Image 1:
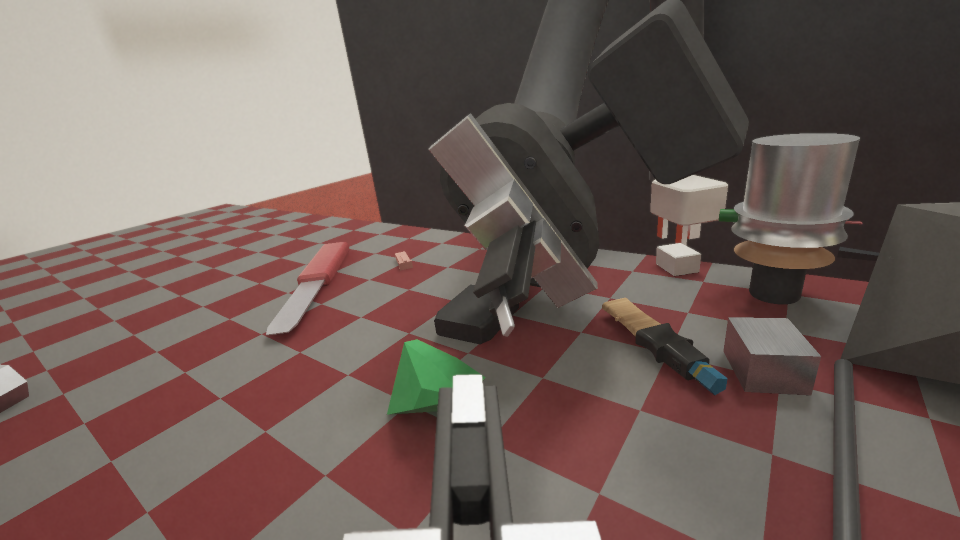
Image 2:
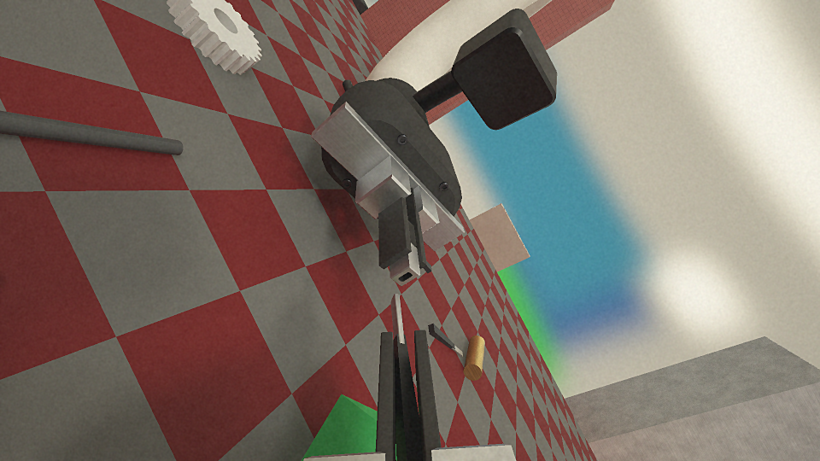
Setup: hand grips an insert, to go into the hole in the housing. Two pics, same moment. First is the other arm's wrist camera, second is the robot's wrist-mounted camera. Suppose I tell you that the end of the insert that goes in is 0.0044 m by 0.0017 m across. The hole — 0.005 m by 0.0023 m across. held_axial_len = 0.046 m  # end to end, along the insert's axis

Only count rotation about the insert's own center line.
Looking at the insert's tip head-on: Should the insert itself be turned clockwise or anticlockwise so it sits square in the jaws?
Clockwise

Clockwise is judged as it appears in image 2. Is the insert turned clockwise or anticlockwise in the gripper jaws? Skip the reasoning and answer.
Clockwise

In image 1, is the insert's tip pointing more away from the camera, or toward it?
Toward

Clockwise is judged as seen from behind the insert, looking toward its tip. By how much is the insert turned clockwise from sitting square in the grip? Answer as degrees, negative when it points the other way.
+20
